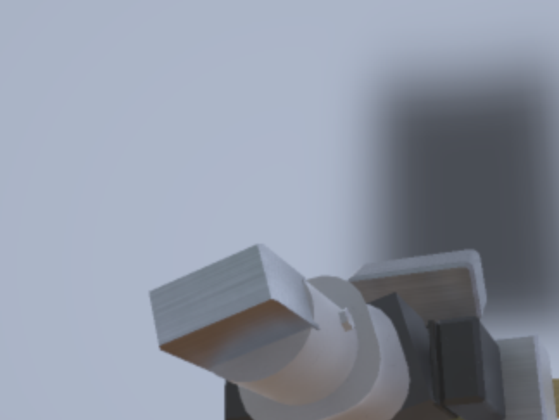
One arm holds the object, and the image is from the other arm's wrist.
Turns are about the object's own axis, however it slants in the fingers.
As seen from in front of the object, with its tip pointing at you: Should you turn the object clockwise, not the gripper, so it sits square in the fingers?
Yes
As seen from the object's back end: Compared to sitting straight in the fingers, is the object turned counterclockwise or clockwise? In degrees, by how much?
Clockwise, 15°
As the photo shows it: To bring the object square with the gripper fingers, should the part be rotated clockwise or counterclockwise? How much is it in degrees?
Clockwise, 15°
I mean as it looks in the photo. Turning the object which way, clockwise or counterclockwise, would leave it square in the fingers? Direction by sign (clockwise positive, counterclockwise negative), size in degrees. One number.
15
